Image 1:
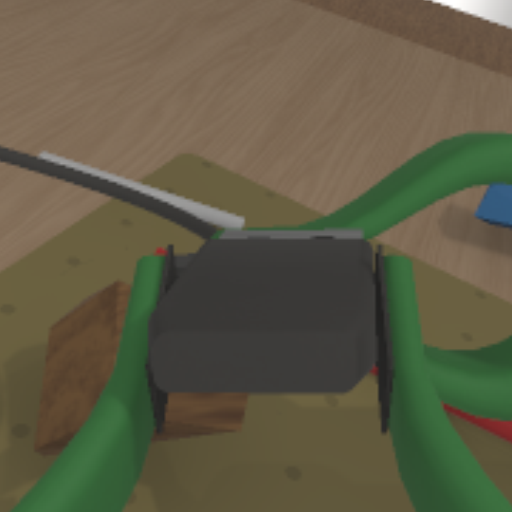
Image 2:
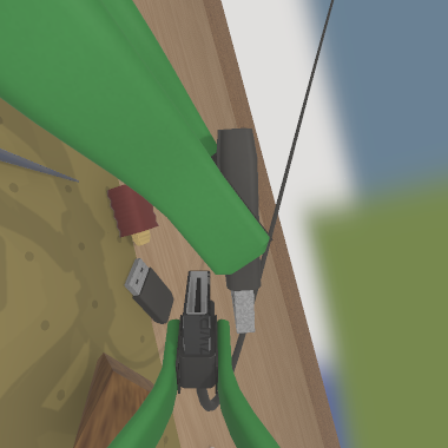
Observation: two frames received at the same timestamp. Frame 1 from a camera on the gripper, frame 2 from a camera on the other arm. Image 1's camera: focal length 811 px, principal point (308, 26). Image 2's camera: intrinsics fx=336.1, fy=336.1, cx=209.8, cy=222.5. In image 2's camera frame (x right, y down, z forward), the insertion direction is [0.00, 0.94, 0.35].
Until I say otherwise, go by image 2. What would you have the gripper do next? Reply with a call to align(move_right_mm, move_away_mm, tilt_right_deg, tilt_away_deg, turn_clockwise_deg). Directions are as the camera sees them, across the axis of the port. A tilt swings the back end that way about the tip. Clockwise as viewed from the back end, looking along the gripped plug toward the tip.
align(-12.5, 11.0, 4, -4, 1)

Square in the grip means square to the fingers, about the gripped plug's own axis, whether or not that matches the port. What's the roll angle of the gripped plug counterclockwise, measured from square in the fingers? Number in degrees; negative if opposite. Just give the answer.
2

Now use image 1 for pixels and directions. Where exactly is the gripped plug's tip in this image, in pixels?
(293, 242)

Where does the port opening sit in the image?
(226, 316)

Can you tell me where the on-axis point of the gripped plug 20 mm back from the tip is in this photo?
(280, 281)

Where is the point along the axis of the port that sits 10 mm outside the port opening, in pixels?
(220, 336)

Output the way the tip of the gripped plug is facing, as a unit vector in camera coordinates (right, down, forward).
[0.07, -0.01, 1.00]

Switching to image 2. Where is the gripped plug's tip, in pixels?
(241, 308)

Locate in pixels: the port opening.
(197, 290)

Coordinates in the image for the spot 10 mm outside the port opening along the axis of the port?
(197, 260)

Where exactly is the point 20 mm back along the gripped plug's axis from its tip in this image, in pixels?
(238, 239)

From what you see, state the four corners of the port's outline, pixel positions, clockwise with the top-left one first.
(192, 271), (206, 271), (205, 312), (187, 312)

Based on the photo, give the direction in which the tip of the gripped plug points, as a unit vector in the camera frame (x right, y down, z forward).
[0.07, 0.96, 0.27]

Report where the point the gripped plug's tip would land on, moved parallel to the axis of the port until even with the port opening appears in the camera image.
(241, 312)

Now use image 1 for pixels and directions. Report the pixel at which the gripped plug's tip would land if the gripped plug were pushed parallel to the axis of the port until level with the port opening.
(293, 241)

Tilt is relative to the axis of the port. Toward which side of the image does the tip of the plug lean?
Right

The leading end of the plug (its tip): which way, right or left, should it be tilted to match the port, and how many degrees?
Left, 4°
